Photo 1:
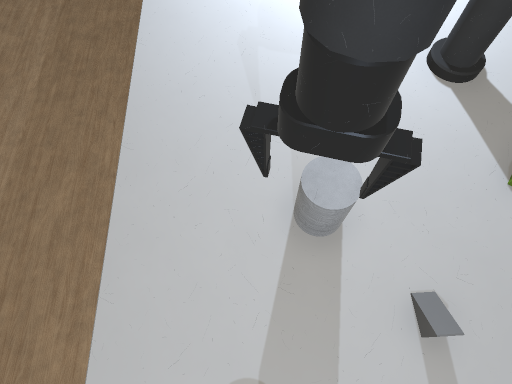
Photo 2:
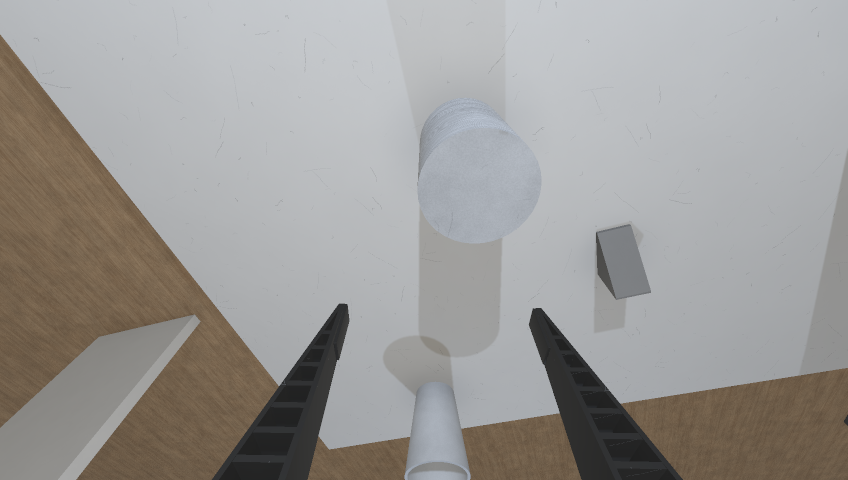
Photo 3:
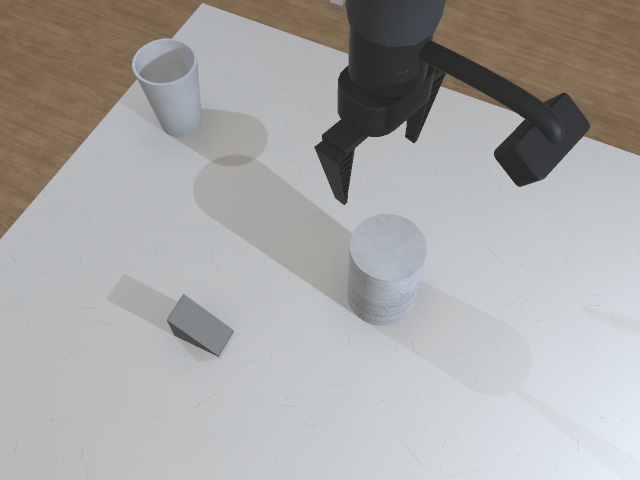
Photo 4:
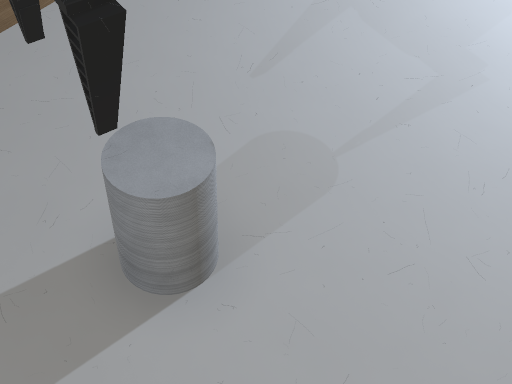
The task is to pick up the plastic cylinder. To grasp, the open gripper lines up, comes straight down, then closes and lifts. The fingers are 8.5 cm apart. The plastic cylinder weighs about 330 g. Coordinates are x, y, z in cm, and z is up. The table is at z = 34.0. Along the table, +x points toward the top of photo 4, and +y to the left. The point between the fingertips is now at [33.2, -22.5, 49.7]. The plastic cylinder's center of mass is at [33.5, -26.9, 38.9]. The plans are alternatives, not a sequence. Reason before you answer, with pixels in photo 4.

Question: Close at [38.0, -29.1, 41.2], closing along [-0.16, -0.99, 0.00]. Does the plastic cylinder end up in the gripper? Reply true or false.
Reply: Open fingertips: [138, 127] and [262, 143]
Their height above the table: 7.2 cm
Way in: clear.
Between the pads: nothing. They close 0.8 cm to the side of it.
Answer: false

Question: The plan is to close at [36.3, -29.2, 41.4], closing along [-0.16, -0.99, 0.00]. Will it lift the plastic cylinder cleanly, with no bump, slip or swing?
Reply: Open fingertips: [137, 142] and [265, 159]
Their height above the table: 7.4 cm
Way in: clear.
The fingers overlap it by 2.4 cm from their tips.
They meet a corner or a slope.
That's too steep for friction to hold.
Answer: No

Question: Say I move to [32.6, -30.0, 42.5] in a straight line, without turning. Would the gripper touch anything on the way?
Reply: Path of the gripper's tip: [68, 82] to [209, 181]
Height above the table: 15.7 cm to 8.5 cm
After 8.5 cm, a finger hits the plastic cylinder at [159, 121].
Answer: Yes.

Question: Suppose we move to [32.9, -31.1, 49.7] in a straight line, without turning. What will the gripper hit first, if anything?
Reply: Path of the gripper's tip: [68, 82] to [228, 88]
Height above the table: 15.7 cm to 15.7 cm
Nothing is in the way.
Answer: Nothing

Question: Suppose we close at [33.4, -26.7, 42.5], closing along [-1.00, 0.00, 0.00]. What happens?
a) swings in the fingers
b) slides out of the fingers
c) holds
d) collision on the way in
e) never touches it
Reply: Open fingertips: [163, 124] and [151, 226]
Their height above the table: 8.5 cm
Way in: clear.
The fingers overlap it by 1.4 cm from their tips.
Width at the pads: 6.8 cm
Once gripped, the pads press on it head-on.
Weight: about 330 g
Center of mass: [164, 208], 0.2 cm horizontally from the middle of where it's gripped
The pads can hold that.
Answer: c
